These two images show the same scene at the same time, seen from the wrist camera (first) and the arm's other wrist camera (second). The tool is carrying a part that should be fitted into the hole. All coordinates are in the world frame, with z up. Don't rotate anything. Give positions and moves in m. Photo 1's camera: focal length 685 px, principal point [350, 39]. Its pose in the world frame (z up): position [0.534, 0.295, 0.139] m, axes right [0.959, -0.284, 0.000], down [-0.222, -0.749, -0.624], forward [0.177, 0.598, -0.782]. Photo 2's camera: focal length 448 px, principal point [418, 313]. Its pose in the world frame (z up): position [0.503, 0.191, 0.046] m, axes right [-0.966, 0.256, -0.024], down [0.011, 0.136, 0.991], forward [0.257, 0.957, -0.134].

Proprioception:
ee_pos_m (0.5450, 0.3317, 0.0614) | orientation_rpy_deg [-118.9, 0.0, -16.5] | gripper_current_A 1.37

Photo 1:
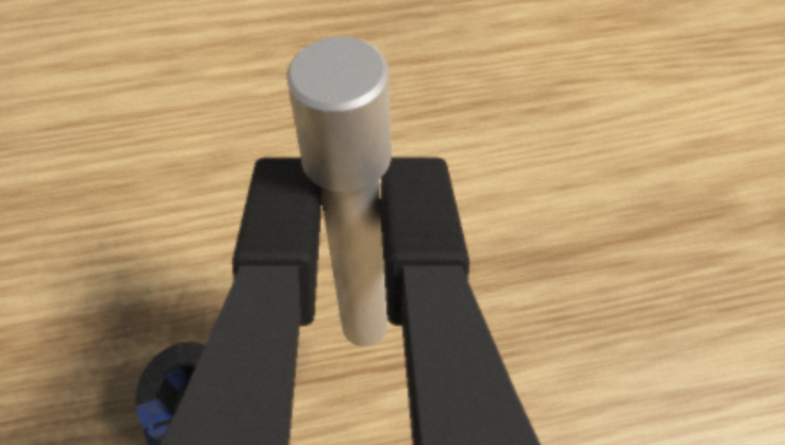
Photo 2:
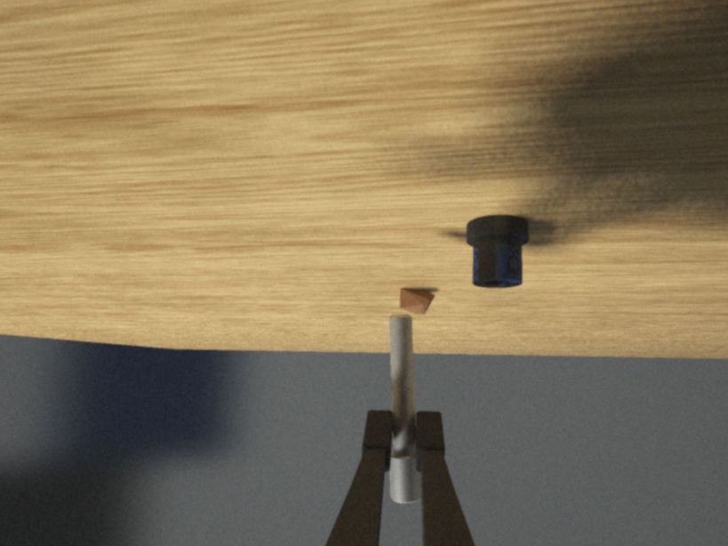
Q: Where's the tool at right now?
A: (0.5450, 0.3317, 0.0614)
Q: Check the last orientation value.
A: [-118.9, 0.0, -16.5]
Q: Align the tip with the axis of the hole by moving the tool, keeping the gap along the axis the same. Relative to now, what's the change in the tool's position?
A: (-0.0299, 0.0013, 0.0000)
